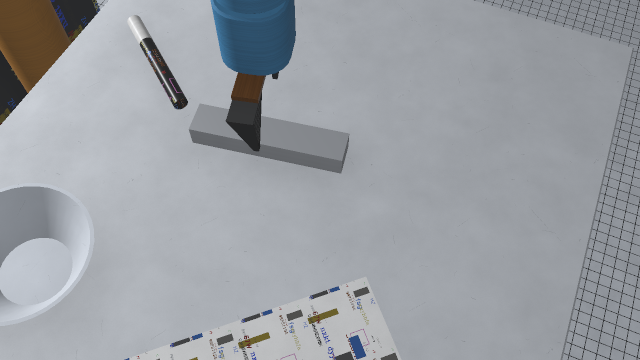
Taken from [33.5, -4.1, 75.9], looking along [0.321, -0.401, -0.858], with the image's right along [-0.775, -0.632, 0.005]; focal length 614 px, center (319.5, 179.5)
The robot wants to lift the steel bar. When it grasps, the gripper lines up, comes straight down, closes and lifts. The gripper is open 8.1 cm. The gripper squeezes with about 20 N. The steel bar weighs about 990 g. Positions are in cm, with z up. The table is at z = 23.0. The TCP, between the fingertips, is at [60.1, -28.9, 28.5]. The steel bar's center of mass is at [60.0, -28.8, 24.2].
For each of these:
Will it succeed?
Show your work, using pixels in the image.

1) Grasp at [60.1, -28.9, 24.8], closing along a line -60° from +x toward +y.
Open fingertips: [260, 167] and [276, 102]
Their height above the table: 1.8 cm
Way in: clear.
The fingers overlap it by 0.6 cm from their tips.
Width at the pads: 3.3 cm
Once gripped, the pads press on it about 5° from head-on.
Weight: about 990 g
Center of mass: [269, 138], 0.0 cm horizontally from the middle of where it's gripped
The pads can hold that.
Answer: Yes.
